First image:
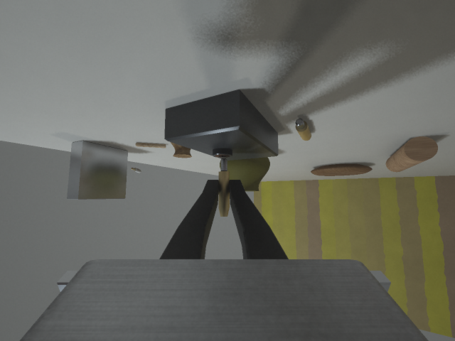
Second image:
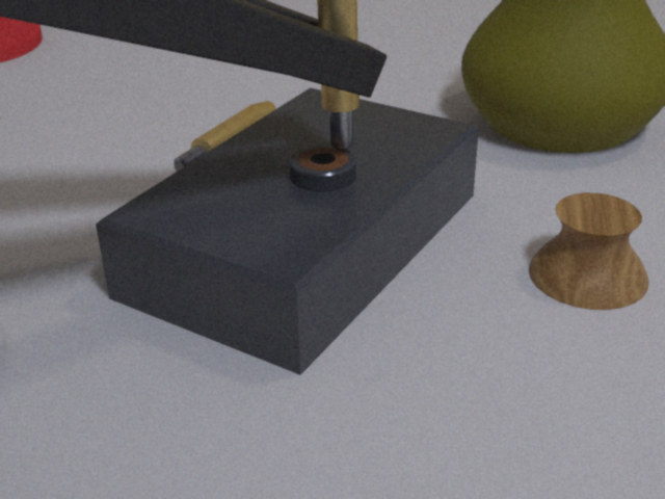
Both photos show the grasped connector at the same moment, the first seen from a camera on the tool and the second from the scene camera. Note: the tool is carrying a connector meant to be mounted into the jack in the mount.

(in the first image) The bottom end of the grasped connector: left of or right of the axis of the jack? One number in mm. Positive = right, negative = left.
1.3

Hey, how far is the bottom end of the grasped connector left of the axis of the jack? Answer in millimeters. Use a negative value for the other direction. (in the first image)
-1.3

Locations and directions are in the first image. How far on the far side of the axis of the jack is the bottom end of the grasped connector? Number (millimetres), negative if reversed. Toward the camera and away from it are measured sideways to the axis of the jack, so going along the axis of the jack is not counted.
6.1

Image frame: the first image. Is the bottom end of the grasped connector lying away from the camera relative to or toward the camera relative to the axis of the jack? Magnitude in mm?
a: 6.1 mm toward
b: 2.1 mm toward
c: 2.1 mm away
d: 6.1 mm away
d

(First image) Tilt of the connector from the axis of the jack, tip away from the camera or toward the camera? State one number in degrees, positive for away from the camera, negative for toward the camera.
1
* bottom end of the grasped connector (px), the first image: [224, 158]
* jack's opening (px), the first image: [222, 156]
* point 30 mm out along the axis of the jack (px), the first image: [222, 193]
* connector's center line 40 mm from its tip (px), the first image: [224, 207]
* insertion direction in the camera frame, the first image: [0.00, -0.99, 0.11]
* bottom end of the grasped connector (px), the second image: [342, 146]
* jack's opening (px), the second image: [322, 158]
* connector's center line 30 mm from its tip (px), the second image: [337, 25]
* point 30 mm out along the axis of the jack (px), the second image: [320, 36]
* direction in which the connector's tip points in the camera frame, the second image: [0.04, 0.84, 0.55]
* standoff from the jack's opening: 1.1 mm
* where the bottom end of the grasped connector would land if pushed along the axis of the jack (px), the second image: [342, 150]
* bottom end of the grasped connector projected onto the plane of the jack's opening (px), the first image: [224, 157]

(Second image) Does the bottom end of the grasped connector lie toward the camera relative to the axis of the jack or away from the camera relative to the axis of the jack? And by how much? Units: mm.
away, 4.2 mm
